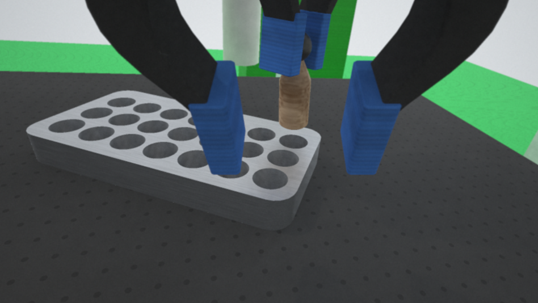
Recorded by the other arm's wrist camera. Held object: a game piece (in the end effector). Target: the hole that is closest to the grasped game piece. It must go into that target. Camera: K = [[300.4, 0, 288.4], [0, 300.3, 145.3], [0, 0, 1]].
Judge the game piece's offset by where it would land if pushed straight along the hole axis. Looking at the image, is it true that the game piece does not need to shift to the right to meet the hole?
No
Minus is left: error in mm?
-1.4 mm
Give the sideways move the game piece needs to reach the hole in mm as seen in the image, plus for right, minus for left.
+1.4 mm
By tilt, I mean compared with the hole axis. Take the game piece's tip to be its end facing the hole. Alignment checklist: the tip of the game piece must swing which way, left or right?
left
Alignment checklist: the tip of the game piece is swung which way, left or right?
right
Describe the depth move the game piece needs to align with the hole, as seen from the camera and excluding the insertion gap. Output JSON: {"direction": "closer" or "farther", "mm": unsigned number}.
{"direction": "closer", "mm": 2.9}
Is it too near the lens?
No
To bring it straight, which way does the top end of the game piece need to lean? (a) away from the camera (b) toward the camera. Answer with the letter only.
a
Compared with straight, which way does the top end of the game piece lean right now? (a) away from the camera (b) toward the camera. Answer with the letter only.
b
